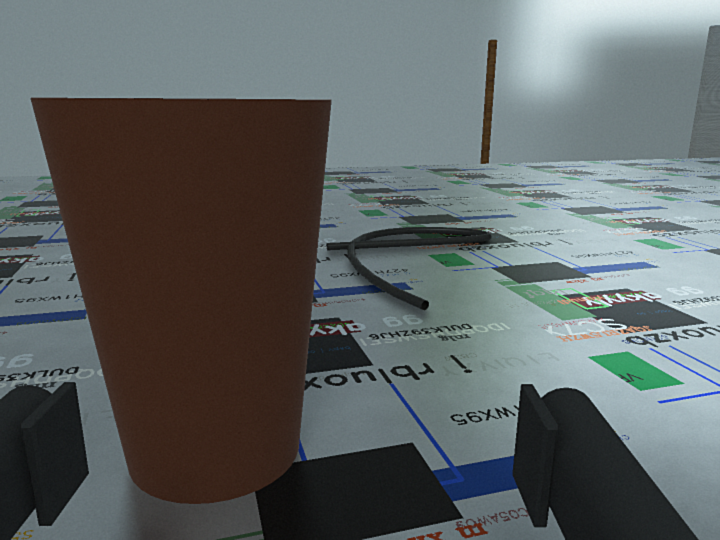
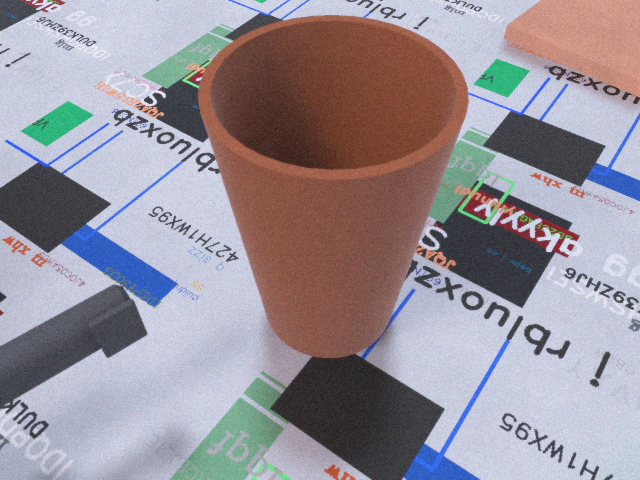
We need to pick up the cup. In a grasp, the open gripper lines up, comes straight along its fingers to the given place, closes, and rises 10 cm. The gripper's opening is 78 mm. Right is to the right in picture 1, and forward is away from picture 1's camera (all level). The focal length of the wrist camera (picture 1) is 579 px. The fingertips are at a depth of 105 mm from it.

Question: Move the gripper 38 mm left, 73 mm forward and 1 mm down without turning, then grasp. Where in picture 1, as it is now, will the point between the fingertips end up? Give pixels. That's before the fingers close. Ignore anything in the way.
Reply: [199, 297]

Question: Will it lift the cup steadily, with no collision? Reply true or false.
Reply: true
